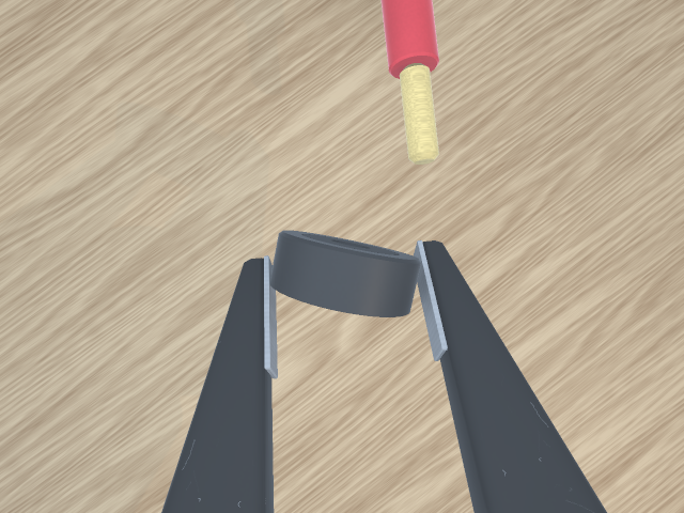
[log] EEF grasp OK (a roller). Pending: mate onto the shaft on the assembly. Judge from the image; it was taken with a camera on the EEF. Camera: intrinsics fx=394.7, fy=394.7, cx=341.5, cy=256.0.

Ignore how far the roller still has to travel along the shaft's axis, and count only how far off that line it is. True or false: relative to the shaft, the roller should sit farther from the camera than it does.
True
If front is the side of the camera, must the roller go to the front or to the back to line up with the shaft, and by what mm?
To the back, 12 mm.
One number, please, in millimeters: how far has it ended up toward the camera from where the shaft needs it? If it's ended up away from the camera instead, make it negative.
+12 mm
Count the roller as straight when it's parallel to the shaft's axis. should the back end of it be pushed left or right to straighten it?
right
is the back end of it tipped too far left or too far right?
left
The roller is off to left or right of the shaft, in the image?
Left
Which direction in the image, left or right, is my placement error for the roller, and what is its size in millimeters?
Left, 22 mm
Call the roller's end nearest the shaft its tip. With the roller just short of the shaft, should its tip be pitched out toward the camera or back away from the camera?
Back away from the camera
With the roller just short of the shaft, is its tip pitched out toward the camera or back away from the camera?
Out toward the camera
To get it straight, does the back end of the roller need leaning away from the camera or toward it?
Toward the camera
